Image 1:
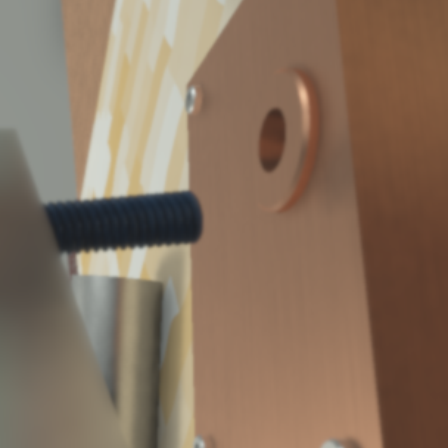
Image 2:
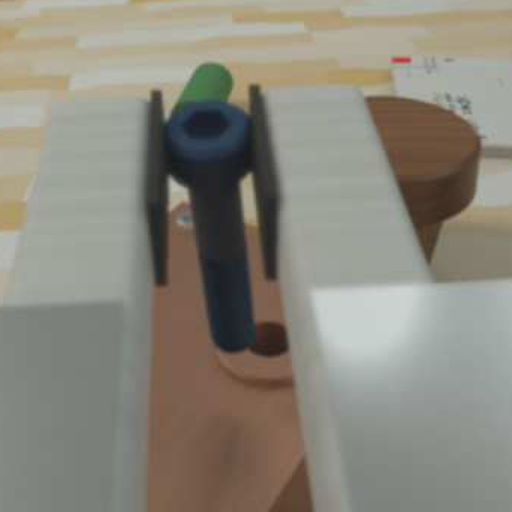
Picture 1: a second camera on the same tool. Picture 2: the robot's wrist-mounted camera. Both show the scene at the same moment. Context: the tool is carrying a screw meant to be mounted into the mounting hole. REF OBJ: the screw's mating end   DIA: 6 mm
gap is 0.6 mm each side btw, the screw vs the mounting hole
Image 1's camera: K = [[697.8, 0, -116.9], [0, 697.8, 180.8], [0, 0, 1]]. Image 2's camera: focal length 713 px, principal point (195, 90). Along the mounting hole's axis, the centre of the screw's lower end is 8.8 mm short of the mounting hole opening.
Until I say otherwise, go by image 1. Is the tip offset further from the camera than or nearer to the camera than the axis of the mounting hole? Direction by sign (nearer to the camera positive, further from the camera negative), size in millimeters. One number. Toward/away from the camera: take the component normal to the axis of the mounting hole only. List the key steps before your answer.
Image 1: tip at (191, 216), mounting hole at (271, 140)
Image 2: tip at (233, 335), mounting hole at (268, 338)
Let g be the gap along the axis, d the offset away from image 1's camera, and s the offset downward in image 1
s ≈ 8.9 mm
In image 1 it looks 6.6 mm out along the axis: 0.94 g + 0.35 d - 0.02 s = 6.6
In image 2 it looks -4.5 mm across the axis (right is positive): -0.61 d - 0.79 s = -4.5
Solving: g = 8.8 mm, d = -4.1 mm
=> 4.1
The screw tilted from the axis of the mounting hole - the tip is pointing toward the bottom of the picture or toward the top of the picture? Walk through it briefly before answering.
Tip at (191, 216)
10 mm back along its center line: (98, 224)
If it were straight, that would be at (95, 209)
The difference has a component of 14.6 px toward the bottom of the picture
At about 9.28 px/mm, that's 14.6 / 9.28 = 1.6 mm
Its back end leans asin(1.6 / 10) = 9° that way, so its tip points toward the top of the picture
=> Up
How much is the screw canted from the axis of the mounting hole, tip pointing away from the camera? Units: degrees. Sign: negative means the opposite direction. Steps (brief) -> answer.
If it were straight, the screw would be seen about 74° from end-on
It's seen about 66° from end-on
Its back end leans 74 - 66 = 8° nearer to the camera, so its tip points further from the camera
=> 8
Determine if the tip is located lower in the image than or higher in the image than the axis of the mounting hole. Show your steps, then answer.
Tip at (191, 216), mounting hole at (271, 140)
Gap along the axis ≈ 8.8 mm
Pushed straight in, it lands at (279, 223)
Its miss has a component of 82.9 px toward the bottom of the picture
Scale that way ≈ 9.31 px/mm
Offset = 82.9 / 9.31 = 8.9 mm
=> Lower
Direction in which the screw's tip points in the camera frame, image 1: [1.00, -0.09, 0.01]
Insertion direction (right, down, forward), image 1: [0.99, 0.08, -0.14]
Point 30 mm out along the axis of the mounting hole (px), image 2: (264, 159)
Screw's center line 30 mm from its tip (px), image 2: (211, 164)
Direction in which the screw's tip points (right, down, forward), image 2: [0.11, 0.80, 0.59]
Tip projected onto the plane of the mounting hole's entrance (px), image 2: (235, 385)
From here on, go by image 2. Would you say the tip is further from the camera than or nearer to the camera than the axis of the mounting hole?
Nearer
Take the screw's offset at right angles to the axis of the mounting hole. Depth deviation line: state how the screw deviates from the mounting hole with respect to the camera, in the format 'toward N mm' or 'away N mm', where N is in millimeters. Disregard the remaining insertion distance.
toward 8.6 mm
